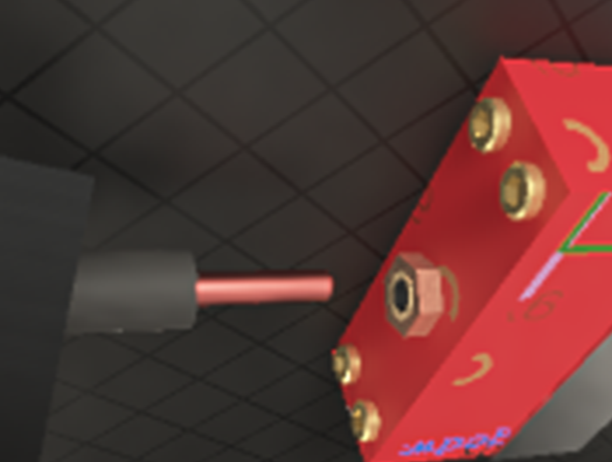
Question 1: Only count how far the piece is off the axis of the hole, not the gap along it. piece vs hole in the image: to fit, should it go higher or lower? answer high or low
low
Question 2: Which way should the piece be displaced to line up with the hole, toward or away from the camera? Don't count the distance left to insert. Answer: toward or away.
away
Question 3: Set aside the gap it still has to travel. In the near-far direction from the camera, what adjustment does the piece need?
Move it farther from the camera.
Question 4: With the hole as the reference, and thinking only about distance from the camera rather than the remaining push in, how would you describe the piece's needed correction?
Further from the camera
